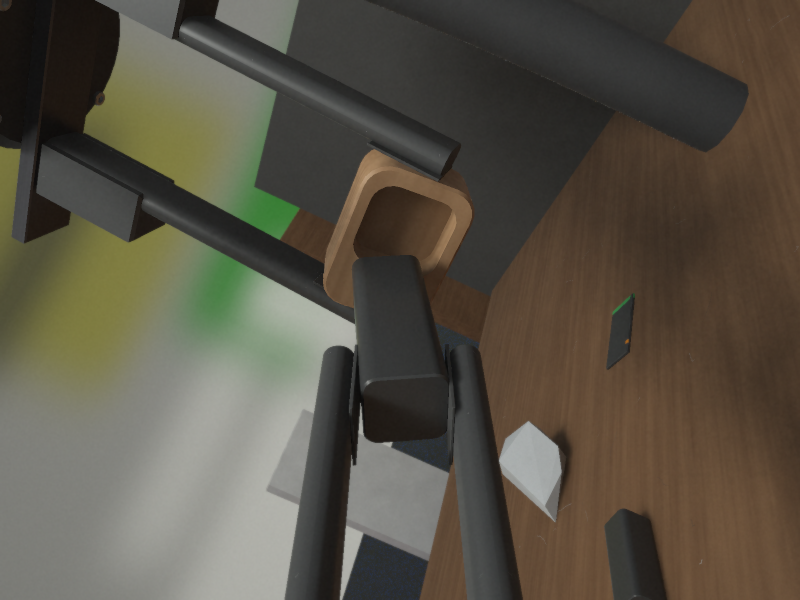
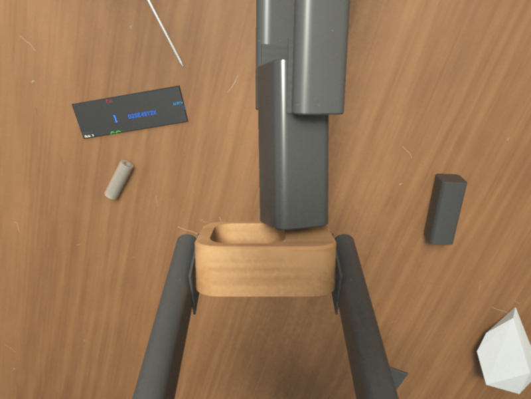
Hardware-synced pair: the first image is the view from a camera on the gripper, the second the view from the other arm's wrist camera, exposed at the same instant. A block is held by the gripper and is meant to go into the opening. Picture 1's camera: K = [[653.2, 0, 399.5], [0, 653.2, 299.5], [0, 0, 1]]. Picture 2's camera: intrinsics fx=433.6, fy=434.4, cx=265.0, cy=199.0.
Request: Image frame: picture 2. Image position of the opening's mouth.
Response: [248, 232]
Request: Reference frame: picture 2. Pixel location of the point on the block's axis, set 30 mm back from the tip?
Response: [292, 133]
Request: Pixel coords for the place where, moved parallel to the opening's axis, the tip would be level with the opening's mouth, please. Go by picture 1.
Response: [386, 278]
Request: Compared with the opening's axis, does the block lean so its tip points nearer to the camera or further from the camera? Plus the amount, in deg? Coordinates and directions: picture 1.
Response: Nearer, 1 degree
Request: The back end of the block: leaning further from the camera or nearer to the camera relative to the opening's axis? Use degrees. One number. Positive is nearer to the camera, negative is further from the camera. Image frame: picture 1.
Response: -1
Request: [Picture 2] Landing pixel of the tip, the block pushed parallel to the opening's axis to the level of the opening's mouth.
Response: [293, 232]
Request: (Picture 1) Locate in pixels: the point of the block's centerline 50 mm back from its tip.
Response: [405, 404]
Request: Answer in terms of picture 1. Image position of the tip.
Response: [386, 284]
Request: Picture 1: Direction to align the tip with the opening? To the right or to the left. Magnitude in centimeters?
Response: Right, 0.63 cm
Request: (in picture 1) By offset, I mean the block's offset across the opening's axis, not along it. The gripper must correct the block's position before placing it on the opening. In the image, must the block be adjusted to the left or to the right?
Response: To the right
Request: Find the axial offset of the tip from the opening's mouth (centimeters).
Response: 0.32 cm
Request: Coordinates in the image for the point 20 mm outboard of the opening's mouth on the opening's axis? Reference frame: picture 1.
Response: [408, 270]
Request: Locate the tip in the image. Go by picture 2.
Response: [293, 223]
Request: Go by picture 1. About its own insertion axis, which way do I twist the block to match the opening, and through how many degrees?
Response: Clockwise, through 23 degrees.
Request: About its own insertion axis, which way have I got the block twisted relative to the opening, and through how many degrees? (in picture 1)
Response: Counterclockwise, through 23 degrees.
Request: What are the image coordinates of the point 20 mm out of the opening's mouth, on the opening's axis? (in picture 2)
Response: [248, 174]
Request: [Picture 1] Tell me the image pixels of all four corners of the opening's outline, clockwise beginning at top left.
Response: [378, 179], [464, 210], [427, 283], [346, 256]
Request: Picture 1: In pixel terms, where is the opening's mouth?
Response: [404, 234]
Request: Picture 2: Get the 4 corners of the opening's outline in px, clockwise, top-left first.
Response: [216, 223], [283, 223], [286, 243], [207, 243]
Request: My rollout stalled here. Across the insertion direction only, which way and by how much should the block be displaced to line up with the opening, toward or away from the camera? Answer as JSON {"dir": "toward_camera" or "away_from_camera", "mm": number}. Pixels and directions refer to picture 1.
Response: {"dir": "toward_camera", "mm": 13.9}
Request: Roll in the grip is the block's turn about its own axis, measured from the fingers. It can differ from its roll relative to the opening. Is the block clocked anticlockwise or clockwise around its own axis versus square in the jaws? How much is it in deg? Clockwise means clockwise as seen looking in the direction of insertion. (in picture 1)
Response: 0 degrees
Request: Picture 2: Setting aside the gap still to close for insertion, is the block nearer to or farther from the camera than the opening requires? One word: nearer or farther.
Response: farther
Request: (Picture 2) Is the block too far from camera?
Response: Yes
